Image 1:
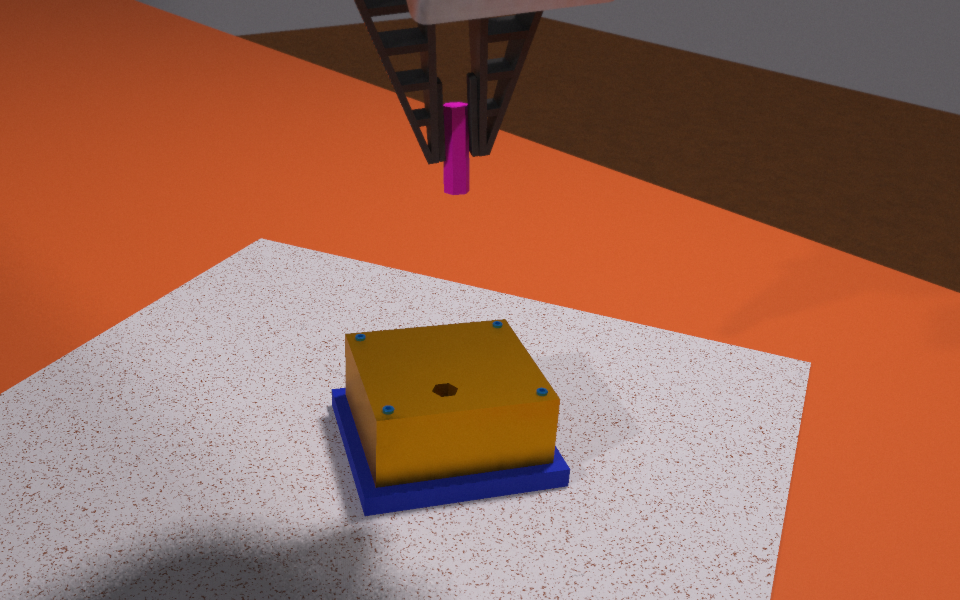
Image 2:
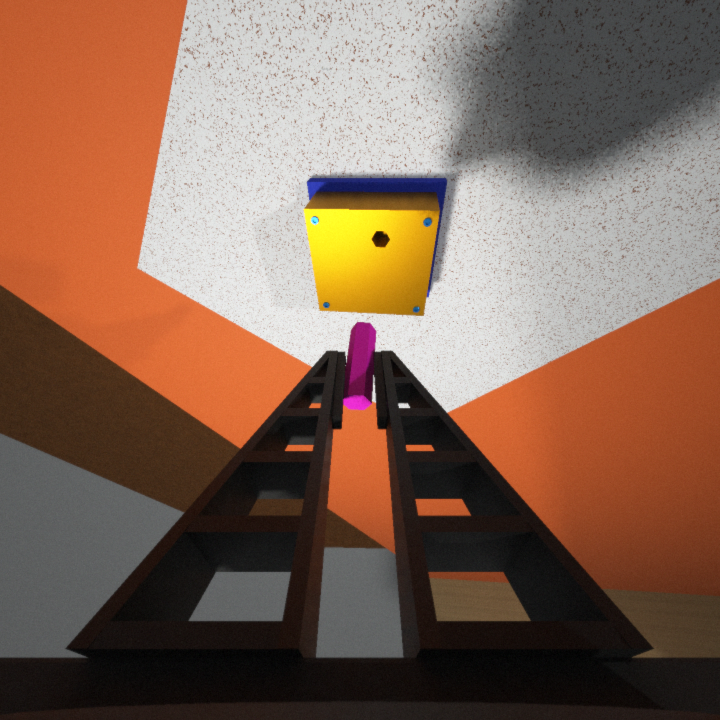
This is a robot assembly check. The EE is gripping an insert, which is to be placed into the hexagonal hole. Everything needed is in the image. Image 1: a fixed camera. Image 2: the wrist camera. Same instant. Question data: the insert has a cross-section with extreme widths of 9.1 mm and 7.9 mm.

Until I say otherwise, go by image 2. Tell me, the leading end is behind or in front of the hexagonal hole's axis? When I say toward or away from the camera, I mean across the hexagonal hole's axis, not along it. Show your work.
Image 2: leading end at [363, 330], hexagonal hole at [380, 239]
Image 1: leading end at [456, 191], hexagonal hole at [445, 389]
Let g be the gap along the axis, d the offset away from image 2's camera, and s the offset to the right in image 2
s ≈ -0.4 mm
In image 2 it looks 30.5 mm out along the axis: 0.41 g + 0.91 d = 30.5
In image 1 it looks 67.7 mm out along the axis: 0.85 g + 0.52 d - 0.07 s = 67.7
Solving: g = 81.6 mm, d = -3.2 mm
So: in front

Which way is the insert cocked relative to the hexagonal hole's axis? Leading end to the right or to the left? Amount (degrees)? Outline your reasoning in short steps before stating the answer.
Leading end at [363, 330]
20 mm back along its center line: [359, 375]
If it were straight, that would be at [356, 372]
The difference has a component of 3.5 px to the right
At about 3.24 px/mm, that's 3.5 / 3.24 = 1.1 mm
Its back end leans asin(1.1 / 20) = 3° that way, so its leading end points to the left
So: left, 3°

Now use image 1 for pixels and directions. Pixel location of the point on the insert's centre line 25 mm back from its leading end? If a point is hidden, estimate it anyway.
[455, 119]

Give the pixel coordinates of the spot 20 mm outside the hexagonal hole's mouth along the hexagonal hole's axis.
[447, 344]

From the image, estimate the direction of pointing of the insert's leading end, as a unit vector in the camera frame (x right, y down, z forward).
[0.01, 0.92, 0.39]

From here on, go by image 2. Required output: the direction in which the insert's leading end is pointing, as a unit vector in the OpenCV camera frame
[0.08, -0.76, 0.65]

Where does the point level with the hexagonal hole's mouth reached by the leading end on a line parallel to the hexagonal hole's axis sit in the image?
[380, 234]

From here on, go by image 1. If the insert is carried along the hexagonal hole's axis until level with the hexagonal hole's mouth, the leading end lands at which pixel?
[446, 393]
